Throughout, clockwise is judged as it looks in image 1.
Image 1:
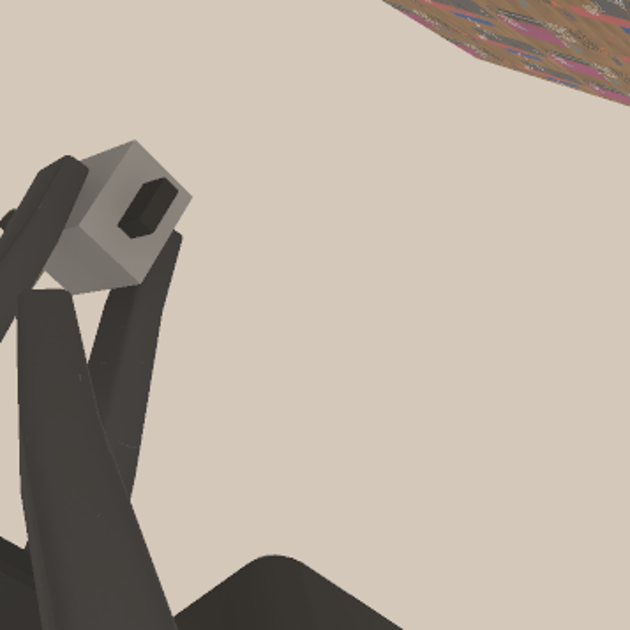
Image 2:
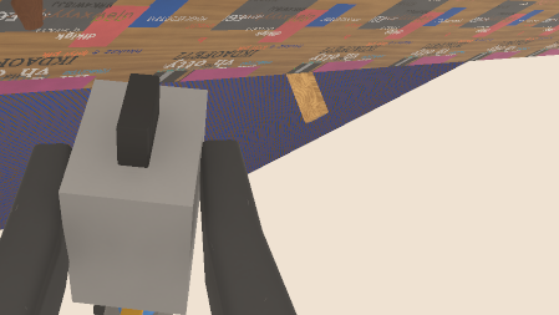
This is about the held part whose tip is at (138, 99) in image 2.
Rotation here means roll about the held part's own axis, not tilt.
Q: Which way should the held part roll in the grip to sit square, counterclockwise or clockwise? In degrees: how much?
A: 8° counterclockwise

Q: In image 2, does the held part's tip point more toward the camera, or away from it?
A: toward

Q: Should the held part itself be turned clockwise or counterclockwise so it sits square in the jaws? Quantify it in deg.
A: 8° counterclockwise
